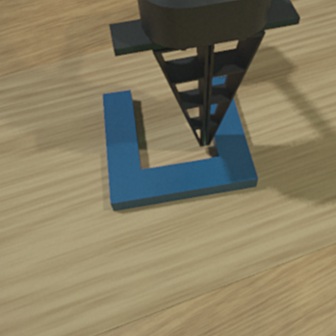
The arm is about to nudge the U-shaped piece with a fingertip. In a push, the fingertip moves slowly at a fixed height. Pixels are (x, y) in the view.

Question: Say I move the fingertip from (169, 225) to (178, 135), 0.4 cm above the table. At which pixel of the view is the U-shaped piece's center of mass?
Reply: (176, 146)

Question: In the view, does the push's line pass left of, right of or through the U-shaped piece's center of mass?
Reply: Through it

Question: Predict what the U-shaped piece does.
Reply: It slides along with almost no turn.
